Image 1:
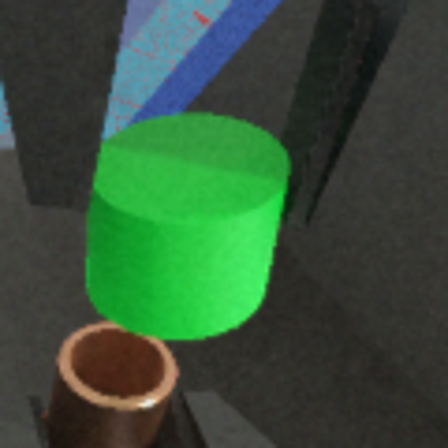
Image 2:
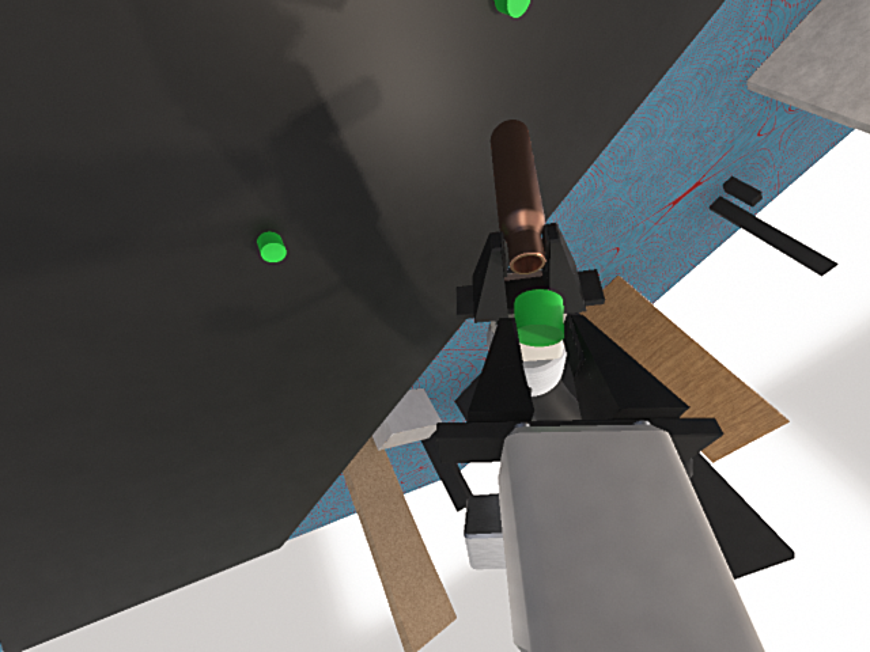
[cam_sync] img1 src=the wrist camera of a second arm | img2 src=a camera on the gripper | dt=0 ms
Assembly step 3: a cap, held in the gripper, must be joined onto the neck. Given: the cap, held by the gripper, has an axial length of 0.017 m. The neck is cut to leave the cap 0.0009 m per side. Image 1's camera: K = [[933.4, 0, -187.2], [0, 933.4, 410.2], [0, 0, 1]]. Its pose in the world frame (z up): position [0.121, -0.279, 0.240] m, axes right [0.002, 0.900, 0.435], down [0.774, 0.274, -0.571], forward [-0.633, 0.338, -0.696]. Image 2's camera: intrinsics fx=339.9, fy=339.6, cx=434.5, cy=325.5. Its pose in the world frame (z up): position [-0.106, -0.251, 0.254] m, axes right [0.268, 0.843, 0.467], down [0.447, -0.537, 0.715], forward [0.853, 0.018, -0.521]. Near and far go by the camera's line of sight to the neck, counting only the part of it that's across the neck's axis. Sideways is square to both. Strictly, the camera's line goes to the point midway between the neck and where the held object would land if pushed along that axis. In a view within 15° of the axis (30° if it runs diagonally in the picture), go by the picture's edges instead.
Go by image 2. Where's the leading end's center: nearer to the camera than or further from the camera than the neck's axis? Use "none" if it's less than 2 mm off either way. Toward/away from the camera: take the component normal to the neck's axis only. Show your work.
Image 2: leading end at [538, 302], neck at [527, 264]
Image 1: leading end at [172, 283], neck at [117, 362]
Let g be the gap along the axis, d the offset away from image 2's camera, and s the offset to the right in image 2
s ≈ 2.4 mm
In image 2 it looks 17.8 mm out along the axis: 0.81 g + 0.59 d - 0.01 s = 17.8
In image 1 it looks 11.3 mm out along the axis: 0.69 g - 0.65 d + 0.32 s = 11.3
Solving: g = 19.1 mm, d = 4.0 mm
So: further
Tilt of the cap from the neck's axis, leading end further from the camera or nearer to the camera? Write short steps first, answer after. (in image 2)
If it were straight, the cap would be seen about 60° from end-on
It's seen about 57° from end-on
Its back end leans 60 - 57 = 3° nearer to the camera, so its leading end points further from the camera
So: further
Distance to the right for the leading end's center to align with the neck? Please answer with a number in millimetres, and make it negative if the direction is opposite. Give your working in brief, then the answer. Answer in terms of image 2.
Leading end at [538, 302], neck at [527, 264]
Gap along the axis ≈ 19.1 mm
Pushed straight on, it lands at [533, 268]
Its miss has a component of 5.2 px to the right
Scale that way ≈ 2.19 px/mm
Offset = 5.2 / 2.19 = 2.4 mm
So: -2.4
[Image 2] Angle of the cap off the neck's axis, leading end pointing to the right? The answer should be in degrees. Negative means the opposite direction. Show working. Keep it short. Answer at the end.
Leading end at [538, 302]
10 mm back along its center line: [538, 321]
If it were straight, that would be at [541, 321]
The difference has a component of 2.9 px to the left
At about 2.37 px/mm, that's 2.9 / 2.37 = 1.2 mm
Its back end leans asin(1.2 / 10) = 7° that way, so its leading end points to the right
So: 7
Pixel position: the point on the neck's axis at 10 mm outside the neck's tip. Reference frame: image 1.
[131, 313]
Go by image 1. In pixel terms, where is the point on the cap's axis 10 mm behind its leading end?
[180, 218]
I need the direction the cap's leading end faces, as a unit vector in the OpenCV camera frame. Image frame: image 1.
[0.19, 0.66, 0.73]
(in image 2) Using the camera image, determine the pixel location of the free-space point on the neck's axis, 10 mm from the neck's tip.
[529, 282]
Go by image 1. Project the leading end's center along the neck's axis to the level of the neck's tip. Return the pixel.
[141, 381]
